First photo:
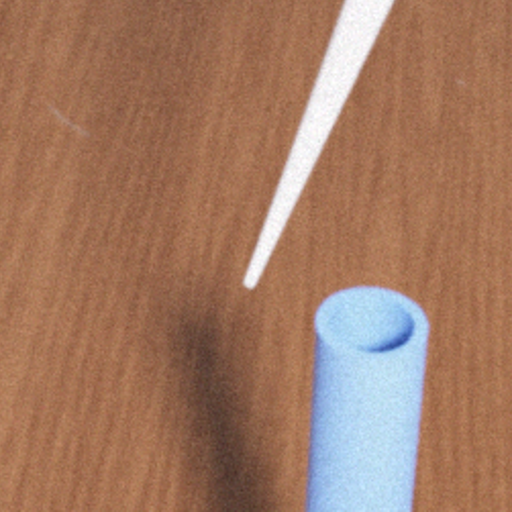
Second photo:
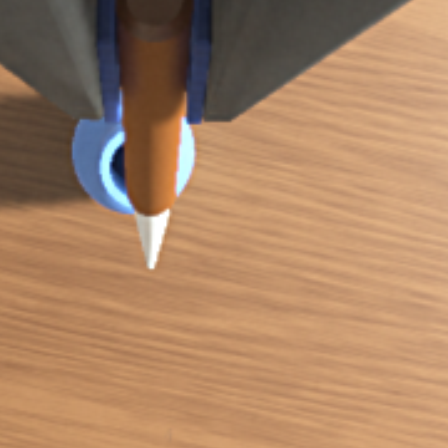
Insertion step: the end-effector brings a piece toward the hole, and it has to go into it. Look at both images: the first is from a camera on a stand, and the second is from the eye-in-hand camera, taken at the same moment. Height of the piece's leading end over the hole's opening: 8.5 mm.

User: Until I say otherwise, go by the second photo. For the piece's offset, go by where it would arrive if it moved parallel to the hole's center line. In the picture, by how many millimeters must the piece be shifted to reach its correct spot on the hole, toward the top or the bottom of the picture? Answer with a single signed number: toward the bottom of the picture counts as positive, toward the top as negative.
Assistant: -15.6 mm
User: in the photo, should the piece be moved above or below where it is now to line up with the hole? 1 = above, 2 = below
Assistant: 1
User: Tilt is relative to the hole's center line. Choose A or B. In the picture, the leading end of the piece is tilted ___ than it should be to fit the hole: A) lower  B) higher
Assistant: A
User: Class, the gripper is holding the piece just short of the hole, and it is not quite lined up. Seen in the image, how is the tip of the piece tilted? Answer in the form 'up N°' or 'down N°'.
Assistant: down 18°
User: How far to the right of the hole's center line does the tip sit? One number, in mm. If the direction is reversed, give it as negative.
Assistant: 1.6
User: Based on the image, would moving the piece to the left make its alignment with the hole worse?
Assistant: No
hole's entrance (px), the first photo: (371, 323)
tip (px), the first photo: (249, 283)
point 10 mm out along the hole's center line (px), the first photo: (376, 258)
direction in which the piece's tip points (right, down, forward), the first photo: [-0.33, 0.87, 0.38]
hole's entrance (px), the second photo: (139, 168)
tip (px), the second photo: (150, 265)
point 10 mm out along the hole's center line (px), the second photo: (141, 171)
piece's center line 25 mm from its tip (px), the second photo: (150, 233)
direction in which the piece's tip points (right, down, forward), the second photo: [0.00, -0.02, 1.00]
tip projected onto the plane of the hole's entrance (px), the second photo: (148, 259)
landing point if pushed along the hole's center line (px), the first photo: (247, 339)
